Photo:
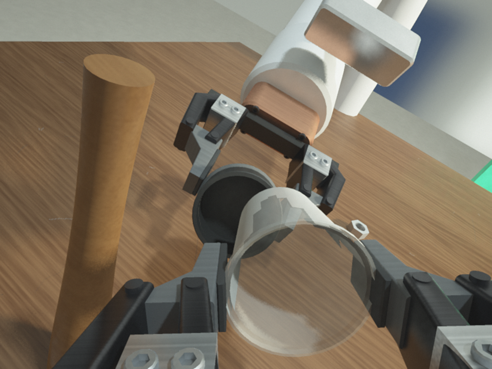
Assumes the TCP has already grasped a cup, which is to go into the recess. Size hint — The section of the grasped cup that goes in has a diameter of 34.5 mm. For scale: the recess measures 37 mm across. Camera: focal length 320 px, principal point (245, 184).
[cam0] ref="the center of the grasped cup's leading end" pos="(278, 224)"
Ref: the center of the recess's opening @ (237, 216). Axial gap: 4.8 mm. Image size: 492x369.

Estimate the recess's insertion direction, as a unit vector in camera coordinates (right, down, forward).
[-0.01, -0.14, 0.99]
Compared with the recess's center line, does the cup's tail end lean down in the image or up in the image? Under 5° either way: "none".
Down
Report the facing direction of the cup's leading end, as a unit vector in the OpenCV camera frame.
[-0.03, -0.28, 0.96]
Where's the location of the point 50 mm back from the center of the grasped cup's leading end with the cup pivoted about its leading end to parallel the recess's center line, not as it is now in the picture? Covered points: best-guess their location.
(298, 270)
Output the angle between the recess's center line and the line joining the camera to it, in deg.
14°
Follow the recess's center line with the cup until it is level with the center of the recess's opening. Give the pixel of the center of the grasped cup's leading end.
(277, 221)
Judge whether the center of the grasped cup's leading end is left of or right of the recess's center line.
Right
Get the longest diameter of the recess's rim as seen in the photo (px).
81 px
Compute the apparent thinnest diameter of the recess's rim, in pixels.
79 px
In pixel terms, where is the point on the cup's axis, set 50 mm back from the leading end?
(299, 293)
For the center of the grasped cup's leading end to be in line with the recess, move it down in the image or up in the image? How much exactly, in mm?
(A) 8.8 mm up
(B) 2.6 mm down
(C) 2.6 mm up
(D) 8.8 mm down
C
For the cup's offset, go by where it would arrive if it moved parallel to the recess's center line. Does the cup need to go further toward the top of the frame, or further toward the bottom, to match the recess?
Further toward the top
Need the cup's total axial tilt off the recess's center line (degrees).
8°
